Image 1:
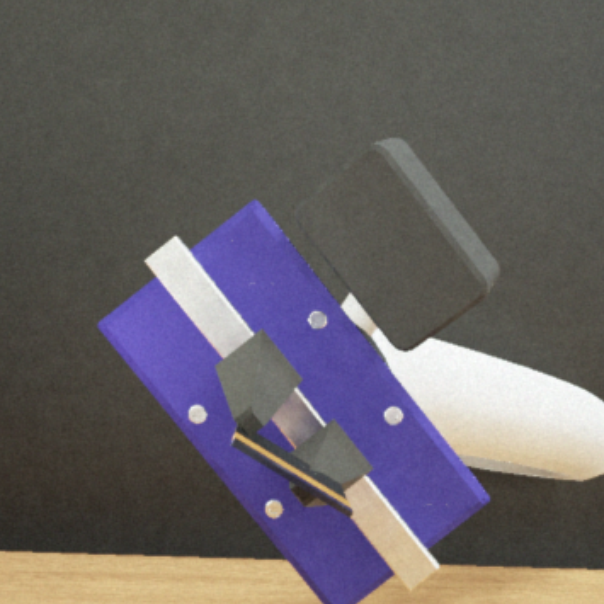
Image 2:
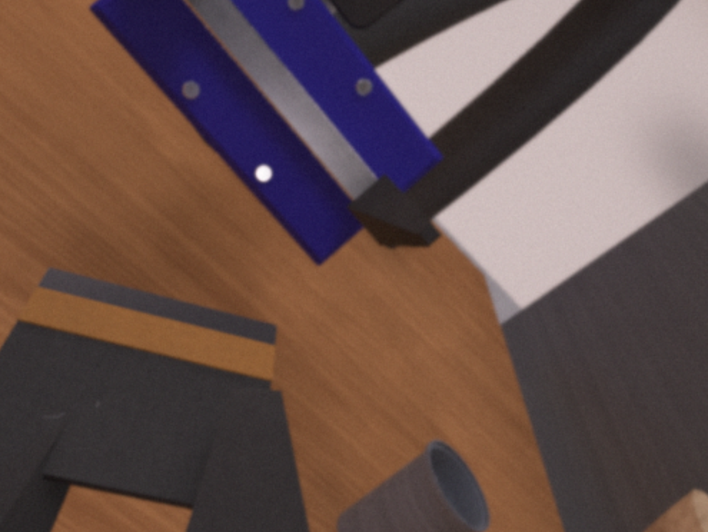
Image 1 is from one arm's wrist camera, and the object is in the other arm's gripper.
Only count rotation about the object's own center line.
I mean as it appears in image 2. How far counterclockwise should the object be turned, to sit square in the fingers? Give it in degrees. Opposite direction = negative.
19.3
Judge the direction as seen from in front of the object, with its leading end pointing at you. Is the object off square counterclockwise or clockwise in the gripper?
Counterclockwise
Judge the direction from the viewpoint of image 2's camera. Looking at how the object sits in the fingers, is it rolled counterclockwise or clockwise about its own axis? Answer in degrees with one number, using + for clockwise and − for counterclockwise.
19.3
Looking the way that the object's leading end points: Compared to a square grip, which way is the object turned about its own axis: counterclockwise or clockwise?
Clockwise
